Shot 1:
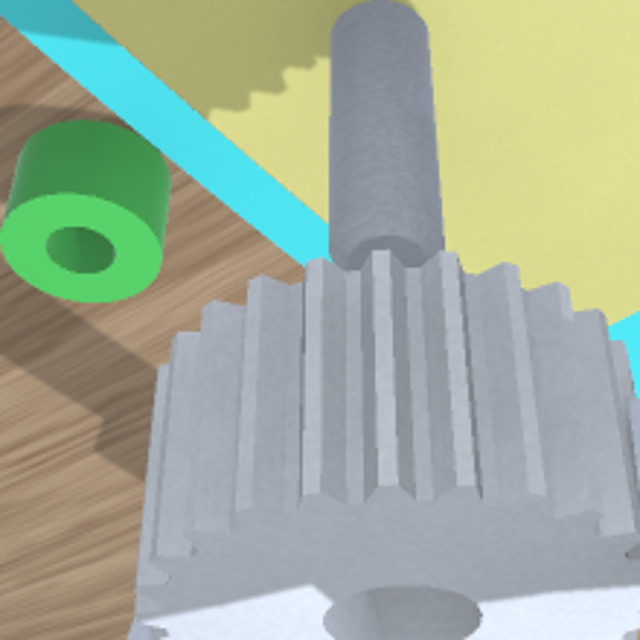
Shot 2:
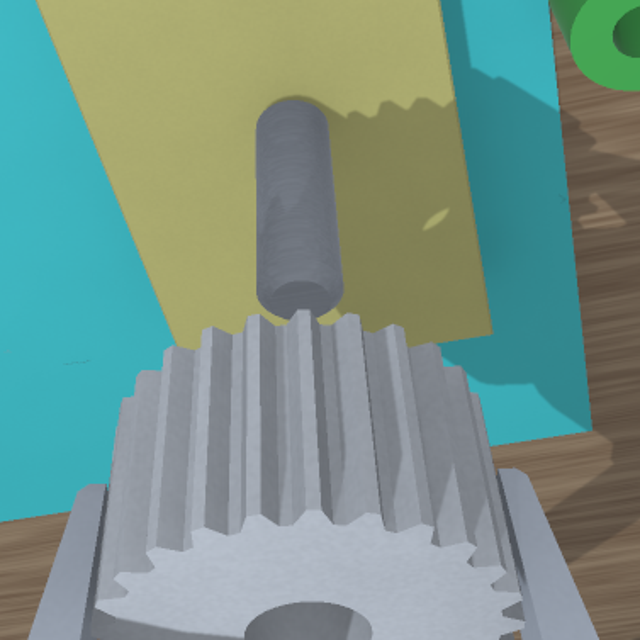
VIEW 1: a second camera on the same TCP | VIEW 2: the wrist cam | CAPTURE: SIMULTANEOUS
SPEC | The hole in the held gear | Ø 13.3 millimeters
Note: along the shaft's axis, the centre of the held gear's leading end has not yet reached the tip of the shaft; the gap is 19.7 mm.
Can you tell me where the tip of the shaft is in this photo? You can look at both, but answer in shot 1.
[387, 262]

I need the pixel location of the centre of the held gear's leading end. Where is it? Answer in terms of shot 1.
[394, 405]

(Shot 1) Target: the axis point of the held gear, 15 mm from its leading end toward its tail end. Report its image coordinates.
[399, 540]

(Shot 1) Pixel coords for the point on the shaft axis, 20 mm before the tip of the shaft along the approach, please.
[392, 417]

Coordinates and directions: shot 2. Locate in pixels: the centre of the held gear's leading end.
[299, 434]

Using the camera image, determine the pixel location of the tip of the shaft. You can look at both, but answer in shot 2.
[300, 301]

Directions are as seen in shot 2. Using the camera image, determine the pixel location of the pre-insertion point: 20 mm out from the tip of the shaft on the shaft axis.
[306, 430]

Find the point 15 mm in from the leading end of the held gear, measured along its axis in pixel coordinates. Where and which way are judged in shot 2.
[305, 556]

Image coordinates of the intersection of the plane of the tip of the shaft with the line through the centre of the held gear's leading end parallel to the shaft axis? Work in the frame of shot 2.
[294, 307]

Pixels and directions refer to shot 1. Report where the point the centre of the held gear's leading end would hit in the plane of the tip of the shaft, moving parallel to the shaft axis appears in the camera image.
[389, 252]

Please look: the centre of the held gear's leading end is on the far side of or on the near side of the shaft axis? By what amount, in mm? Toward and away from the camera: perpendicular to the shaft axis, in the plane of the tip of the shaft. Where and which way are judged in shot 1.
1.5 mm to the near side

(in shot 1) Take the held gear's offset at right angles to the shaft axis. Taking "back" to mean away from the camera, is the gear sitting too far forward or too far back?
too far forward

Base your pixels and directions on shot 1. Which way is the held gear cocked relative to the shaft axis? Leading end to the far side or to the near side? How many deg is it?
0.0°

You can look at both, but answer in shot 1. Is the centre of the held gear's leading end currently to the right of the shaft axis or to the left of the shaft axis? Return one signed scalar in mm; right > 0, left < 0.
+0.2

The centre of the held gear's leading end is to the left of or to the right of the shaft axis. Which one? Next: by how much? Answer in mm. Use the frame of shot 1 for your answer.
0.2 mm right

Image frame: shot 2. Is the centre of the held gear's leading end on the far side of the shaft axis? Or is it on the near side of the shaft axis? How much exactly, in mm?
1.2 mm to the far side

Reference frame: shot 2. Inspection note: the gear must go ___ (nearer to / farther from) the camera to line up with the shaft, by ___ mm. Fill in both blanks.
Nearer to, 1.2 mm
